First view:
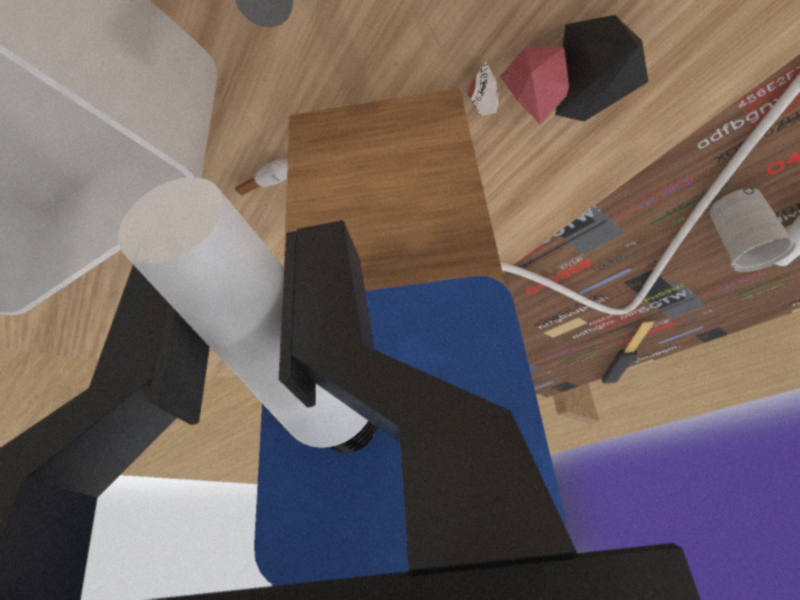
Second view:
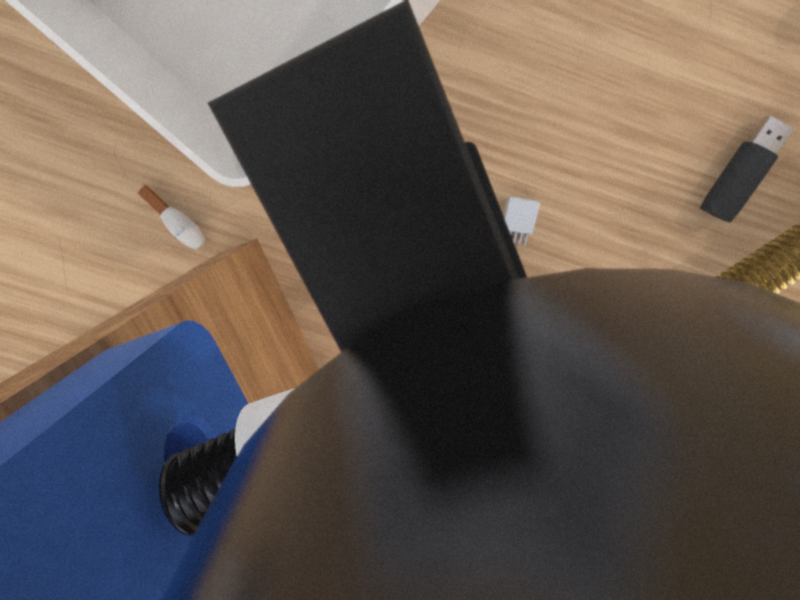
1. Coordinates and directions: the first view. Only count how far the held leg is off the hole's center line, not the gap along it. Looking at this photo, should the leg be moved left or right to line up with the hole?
It should be moved left.

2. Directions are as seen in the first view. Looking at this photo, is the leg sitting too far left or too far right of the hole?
It's sitting too far right.

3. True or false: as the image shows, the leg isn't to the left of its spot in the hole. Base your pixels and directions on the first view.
True

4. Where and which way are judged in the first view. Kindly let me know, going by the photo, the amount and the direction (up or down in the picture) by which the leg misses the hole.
Down, 12.1 mm

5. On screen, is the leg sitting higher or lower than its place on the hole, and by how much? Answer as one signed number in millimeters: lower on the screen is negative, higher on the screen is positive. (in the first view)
-12.1 mm

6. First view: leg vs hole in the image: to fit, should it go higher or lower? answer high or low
high

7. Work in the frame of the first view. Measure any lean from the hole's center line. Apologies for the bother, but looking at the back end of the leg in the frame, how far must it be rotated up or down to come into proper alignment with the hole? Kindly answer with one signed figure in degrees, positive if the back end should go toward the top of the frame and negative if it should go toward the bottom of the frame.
-2°

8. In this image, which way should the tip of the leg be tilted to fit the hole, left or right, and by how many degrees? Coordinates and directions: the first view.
Left, 4 degrees

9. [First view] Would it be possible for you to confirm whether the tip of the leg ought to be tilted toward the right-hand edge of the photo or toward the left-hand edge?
It ought to be tilted toward the left-hand edge.

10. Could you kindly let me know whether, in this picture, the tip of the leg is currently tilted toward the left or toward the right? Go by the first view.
The tip is tilted toward the right.
